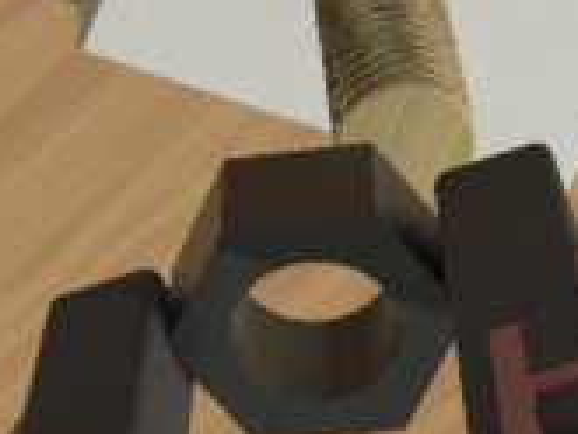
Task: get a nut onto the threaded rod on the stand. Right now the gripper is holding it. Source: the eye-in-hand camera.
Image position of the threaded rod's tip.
[406, 146]
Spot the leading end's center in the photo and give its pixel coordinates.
[314, 253]
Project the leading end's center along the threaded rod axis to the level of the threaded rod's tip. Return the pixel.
[305, 169]
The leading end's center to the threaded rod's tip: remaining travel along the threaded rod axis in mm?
10.2 mm
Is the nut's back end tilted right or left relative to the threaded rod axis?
Left
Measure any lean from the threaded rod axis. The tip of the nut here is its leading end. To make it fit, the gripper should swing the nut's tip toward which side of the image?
Left
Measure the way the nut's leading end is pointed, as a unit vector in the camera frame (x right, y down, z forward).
[-0.02, -0.48, 0.88]
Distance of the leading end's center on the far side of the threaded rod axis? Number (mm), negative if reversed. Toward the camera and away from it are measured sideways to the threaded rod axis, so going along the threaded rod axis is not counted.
0.7
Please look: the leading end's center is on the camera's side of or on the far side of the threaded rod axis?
Far side
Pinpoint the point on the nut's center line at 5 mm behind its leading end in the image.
[314, 299]
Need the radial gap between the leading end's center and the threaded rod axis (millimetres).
7.0 mm
